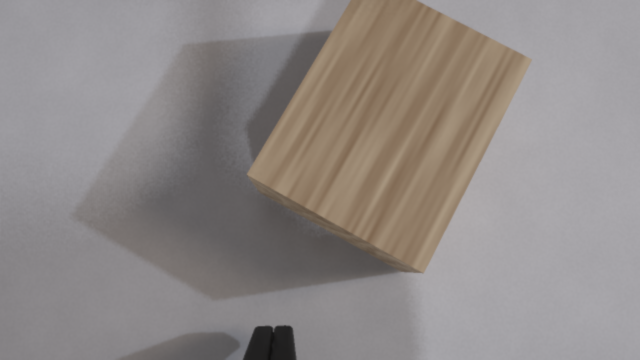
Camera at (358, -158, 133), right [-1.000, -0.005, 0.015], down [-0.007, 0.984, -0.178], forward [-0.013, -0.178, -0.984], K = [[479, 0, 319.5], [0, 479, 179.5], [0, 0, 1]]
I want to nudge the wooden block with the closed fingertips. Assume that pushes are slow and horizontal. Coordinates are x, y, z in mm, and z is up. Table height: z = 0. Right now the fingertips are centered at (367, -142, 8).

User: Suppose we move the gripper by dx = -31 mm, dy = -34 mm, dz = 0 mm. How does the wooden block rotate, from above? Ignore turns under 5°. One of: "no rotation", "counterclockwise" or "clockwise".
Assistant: counterclockwise
